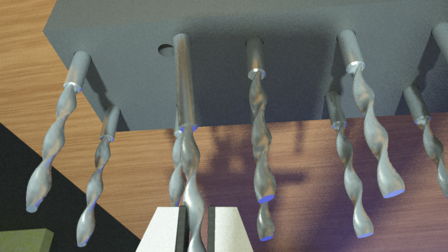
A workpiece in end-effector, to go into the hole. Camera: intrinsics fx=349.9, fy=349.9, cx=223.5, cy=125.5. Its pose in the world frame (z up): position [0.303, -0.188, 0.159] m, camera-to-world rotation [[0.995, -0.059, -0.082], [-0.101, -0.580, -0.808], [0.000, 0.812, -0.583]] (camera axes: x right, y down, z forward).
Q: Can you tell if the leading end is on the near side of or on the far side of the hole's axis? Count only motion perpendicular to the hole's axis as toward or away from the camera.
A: near side

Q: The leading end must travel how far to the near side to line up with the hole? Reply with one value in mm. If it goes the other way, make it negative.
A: -7.3

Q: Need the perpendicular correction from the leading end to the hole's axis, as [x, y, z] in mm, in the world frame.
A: [-6.5, -5.6, 0.0]

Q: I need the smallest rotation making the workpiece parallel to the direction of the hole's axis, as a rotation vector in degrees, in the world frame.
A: [-10, -5, 0]

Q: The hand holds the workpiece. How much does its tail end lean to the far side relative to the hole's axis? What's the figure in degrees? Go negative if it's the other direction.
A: 8

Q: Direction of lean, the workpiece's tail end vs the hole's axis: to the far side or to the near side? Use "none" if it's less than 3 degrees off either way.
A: far side

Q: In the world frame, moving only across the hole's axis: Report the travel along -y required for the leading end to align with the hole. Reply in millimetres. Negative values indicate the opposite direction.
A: 5.6

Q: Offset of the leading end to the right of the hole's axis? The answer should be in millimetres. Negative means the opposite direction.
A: 4.5

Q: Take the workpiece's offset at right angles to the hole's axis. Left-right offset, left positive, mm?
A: -4.5 mm

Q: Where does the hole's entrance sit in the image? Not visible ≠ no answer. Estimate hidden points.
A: [166, 50]

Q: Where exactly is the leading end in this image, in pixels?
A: [181, 38]

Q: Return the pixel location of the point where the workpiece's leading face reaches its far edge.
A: [180, 42]

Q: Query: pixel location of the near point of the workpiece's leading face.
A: [182, 33]

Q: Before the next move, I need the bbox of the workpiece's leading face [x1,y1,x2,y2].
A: [174, 33, 188, 42]

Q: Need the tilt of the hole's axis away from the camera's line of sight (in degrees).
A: 43

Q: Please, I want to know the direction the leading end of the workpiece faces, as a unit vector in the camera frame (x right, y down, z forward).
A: [-0.11, -0.89, 0.44]

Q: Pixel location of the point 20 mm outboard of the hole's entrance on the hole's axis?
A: [160, 93]

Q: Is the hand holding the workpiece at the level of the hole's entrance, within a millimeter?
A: yes

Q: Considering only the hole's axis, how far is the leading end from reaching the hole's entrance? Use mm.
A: 0.6 mm

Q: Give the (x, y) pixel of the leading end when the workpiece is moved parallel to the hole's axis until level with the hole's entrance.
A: [181, 37]

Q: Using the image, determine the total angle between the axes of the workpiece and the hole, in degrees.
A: 11
